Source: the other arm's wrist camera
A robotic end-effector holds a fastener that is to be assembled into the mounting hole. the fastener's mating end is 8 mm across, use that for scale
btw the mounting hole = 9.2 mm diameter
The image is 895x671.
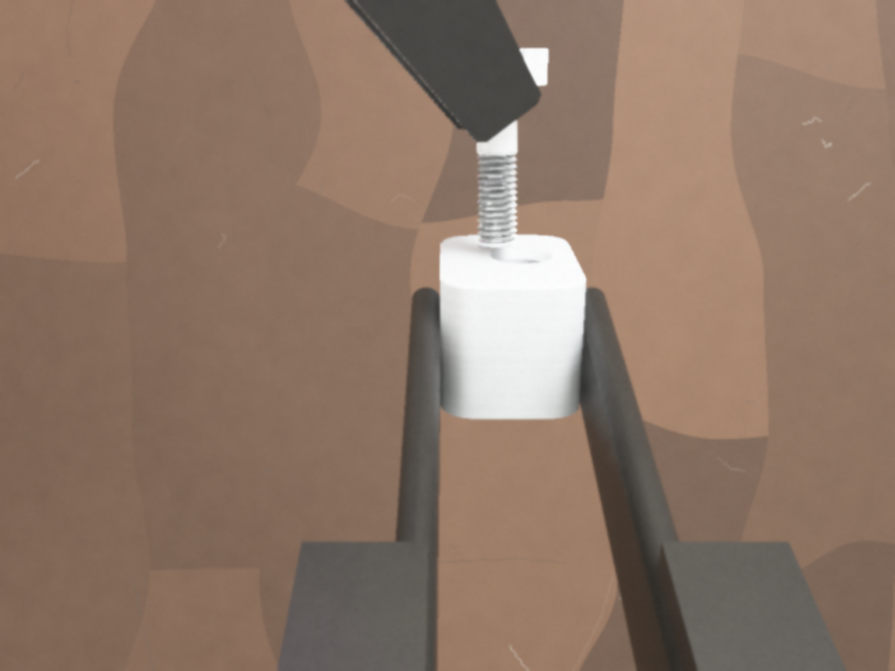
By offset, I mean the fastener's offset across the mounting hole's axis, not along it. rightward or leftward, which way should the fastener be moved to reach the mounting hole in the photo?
rightward
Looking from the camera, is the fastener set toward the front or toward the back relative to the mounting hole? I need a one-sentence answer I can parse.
It is set toward the back.
